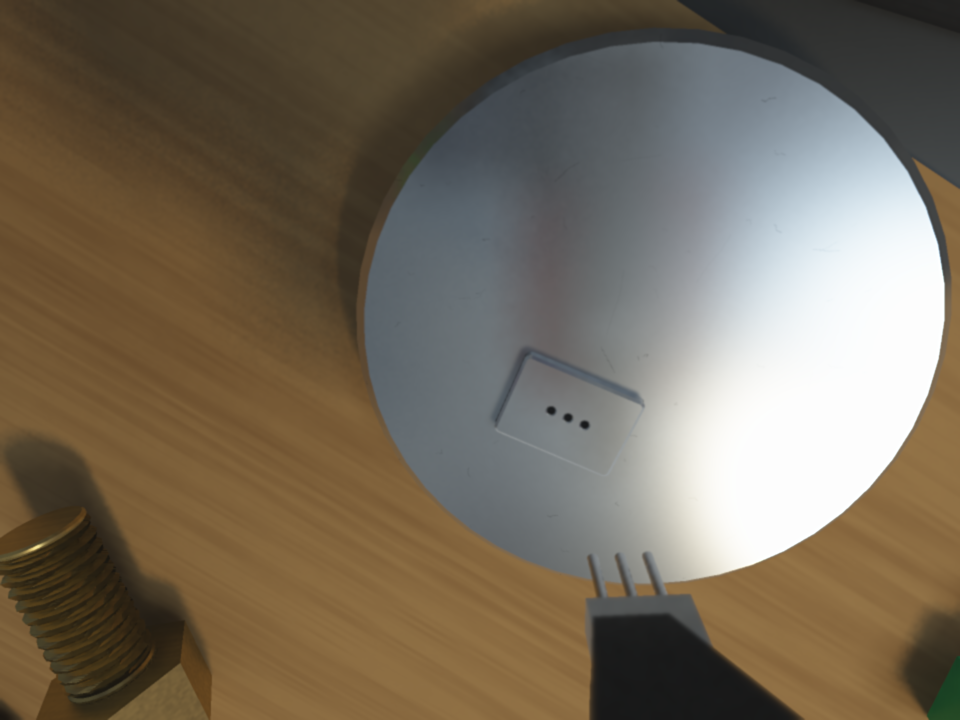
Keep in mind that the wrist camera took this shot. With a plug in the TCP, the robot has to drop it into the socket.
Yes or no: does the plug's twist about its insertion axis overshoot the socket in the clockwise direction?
No

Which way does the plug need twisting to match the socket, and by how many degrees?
Clockwise, 24°

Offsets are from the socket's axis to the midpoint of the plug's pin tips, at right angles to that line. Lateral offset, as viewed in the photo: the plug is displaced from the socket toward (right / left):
Right

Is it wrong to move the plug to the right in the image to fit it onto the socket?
Yes

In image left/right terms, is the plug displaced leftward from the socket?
No

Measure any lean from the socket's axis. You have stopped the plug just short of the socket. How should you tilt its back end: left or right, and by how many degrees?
Left, 8°

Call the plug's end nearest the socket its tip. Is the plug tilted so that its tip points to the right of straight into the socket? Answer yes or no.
no

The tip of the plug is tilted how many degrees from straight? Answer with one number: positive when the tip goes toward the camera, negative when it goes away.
+5°
